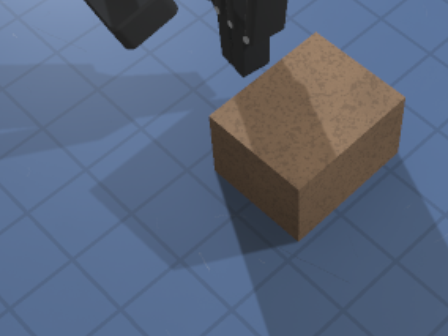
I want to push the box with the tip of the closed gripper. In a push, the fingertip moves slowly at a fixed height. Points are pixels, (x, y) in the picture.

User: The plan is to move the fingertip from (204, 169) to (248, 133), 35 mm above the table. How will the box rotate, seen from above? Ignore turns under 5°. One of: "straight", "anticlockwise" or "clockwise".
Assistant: clockwise
